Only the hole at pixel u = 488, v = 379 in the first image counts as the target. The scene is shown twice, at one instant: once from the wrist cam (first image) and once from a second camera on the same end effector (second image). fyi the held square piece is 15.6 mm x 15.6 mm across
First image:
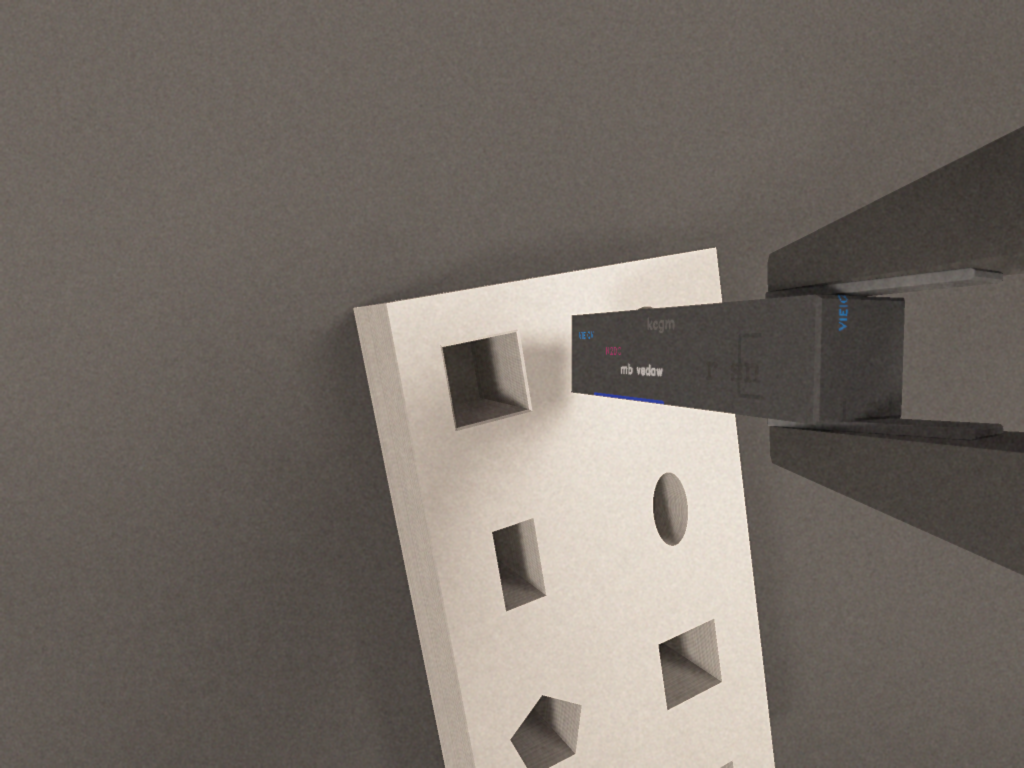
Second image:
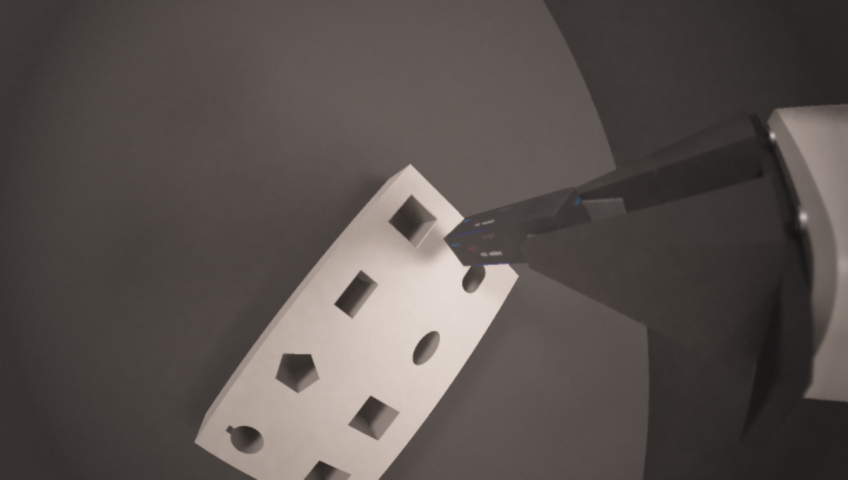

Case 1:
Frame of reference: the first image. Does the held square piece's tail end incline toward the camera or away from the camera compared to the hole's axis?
Toward
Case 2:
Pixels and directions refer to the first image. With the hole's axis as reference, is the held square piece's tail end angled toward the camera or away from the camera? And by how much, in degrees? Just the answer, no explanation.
1.7° toward
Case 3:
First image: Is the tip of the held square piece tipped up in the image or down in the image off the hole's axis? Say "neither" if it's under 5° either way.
neither
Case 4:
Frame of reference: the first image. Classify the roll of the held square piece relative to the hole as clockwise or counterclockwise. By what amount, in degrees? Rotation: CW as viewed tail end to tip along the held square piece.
10.6° clockwise
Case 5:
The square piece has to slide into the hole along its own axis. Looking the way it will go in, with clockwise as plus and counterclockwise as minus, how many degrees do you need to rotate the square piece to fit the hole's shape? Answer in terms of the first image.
-10.6°
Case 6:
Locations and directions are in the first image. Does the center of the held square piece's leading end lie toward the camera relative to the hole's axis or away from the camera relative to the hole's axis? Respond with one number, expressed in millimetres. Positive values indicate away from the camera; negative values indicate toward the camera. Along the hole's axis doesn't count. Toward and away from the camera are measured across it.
+18
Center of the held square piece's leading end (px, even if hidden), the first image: (603, 353)
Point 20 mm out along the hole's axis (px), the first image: (529, 386)
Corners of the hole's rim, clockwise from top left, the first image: (442, 347), (517, 331), (530, 409), (457, 428)
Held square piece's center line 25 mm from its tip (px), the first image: (679, 355)
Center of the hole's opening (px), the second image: (414, 220)
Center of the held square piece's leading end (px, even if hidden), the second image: (464, 241)
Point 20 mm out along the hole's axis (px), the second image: (434, 214)
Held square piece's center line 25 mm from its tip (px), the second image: (499, 235)
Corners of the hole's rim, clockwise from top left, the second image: (412, 194), (437, 219), (416, 247), (389, 221)
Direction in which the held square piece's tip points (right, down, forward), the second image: [-0.44, 0.10, 0.89]
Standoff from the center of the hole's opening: 17 mm
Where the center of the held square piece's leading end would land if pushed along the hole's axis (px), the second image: (445, 243)
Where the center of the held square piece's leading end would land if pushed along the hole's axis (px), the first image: (562, 351)
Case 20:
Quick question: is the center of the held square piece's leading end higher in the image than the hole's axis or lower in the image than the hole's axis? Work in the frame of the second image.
Lower
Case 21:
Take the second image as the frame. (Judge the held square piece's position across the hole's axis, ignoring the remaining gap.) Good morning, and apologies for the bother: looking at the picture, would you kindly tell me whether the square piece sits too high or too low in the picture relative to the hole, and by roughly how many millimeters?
Too low, by 14 mm
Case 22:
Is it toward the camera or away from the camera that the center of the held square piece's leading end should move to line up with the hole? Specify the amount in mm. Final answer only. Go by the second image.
14 mm toward
